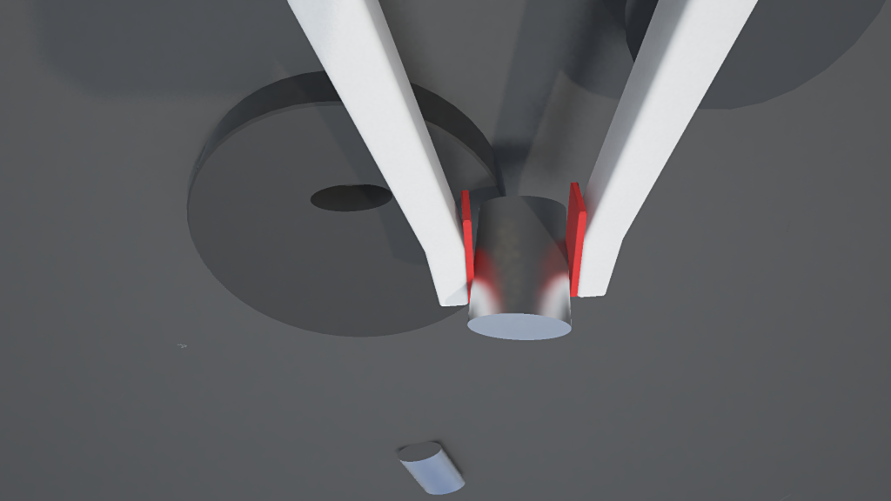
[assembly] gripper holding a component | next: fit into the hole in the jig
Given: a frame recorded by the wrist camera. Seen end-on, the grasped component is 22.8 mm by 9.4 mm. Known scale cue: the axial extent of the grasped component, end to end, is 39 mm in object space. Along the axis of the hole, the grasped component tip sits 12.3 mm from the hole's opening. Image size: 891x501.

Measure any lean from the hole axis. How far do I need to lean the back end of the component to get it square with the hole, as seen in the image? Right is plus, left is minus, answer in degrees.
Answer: 8°

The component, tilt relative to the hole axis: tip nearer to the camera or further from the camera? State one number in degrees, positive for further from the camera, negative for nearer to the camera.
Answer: -1

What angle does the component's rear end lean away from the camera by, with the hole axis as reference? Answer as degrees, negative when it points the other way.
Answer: 1

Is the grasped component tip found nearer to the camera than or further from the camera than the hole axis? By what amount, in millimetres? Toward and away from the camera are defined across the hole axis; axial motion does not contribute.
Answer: 5.0 mm nearer

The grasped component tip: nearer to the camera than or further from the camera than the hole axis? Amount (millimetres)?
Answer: 5.0 mm nearer
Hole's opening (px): (351, 198)
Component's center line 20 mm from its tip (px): (520, 264)
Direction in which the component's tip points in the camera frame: [0.10, -0.71, 0.70]
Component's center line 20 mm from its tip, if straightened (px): (531, 263)
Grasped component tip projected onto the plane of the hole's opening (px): (517, 180)
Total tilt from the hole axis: 8°
